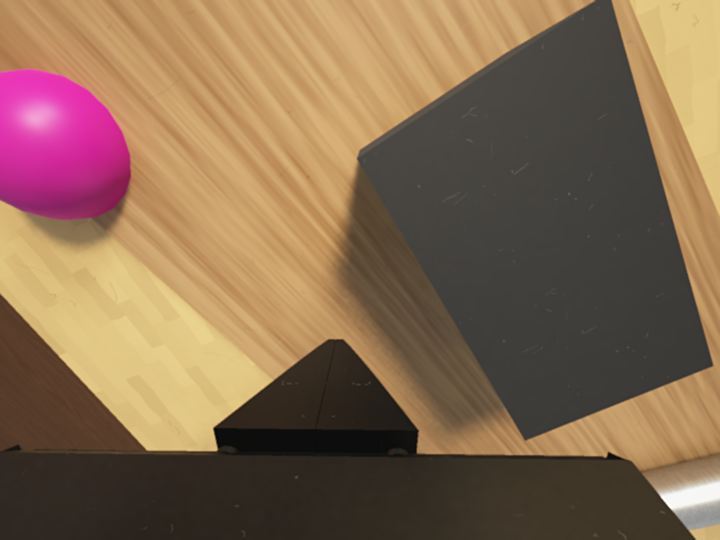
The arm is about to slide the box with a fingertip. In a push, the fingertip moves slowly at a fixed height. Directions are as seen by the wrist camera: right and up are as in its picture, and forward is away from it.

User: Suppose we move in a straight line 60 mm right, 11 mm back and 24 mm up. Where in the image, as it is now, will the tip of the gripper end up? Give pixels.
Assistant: (509, 284)

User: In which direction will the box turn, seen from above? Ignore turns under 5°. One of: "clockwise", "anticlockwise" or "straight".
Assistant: straight
